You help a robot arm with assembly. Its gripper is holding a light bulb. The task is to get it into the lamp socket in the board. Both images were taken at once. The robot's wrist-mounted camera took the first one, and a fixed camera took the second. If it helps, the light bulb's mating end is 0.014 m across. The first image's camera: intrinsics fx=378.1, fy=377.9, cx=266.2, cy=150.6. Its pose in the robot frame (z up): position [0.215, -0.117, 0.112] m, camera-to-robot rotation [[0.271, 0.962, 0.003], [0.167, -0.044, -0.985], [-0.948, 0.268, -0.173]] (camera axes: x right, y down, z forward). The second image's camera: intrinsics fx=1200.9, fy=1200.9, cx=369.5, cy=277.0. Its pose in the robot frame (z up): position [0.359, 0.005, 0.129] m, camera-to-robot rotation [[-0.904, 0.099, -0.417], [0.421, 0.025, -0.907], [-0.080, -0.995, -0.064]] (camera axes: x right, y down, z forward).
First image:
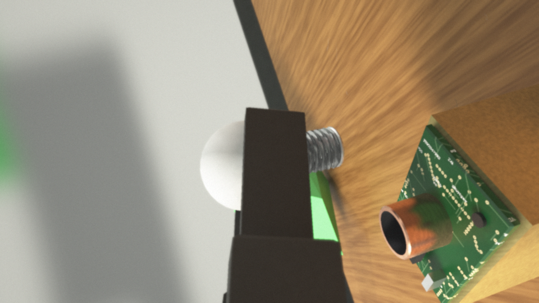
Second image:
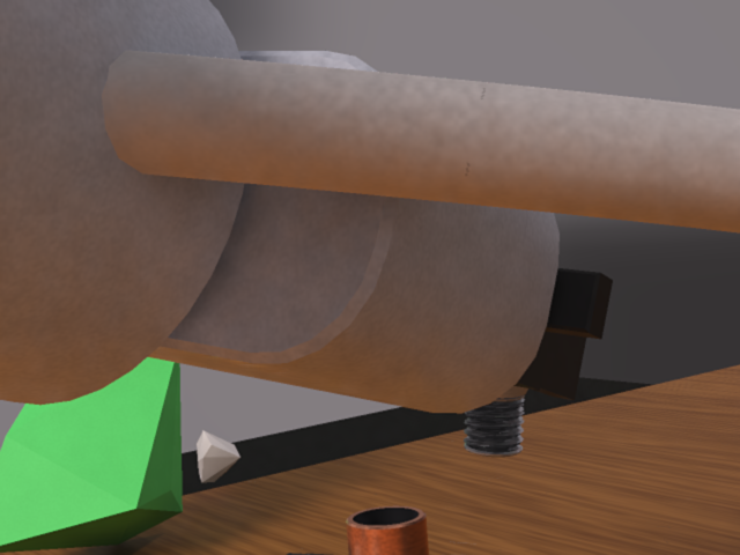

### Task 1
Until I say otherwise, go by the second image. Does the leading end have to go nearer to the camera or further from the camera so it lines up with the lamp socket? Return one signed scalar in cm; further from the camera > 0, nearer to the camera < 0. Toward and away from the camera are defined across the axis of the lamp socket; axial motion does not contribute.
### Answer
-1.96
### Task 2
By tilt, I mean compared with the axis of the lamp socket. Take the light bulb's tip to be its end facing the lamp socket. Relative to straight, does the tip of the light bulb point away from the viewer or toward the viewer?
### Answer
away
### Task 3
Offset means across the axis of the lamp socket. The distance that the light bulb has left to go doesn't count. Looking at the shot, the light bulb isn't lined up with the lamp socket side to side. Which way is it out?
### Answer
Right
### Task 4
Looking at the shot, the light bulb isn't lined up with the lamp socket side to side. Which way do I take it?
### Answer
Left
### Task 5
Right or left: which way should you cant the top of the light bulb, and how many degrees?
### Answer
Left, 6.6 degrees
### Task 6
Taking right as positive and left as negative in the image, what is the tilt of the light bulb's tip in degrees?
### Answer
-6.6°
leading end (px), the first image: (334, 146)
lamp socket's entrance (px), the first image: (392, 232)
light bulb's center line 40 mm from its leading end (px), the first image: (216, 171)
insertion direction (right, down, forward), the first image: [0.95, -0.27, 0.17]
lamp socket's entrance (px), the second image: (385, 516)
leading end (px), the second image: (492, 449)
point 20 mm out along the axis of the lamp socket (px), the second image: (378, 426)
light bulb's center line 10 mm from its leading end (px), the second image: (494, 407)
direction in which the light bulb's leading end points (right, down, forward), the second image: [-0.03, 0.99, 0.13]
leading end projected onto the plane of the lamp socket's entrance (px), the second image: (495, 486)
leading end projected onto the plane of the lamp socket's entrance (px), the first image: (358, 139)
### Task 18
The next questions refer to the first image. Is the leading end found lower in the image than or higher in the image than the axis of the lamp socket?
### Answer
higher
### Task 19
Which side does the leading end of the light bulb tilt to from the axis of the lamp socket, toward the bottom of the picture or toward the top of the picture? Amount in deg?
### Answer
down, 2.9°
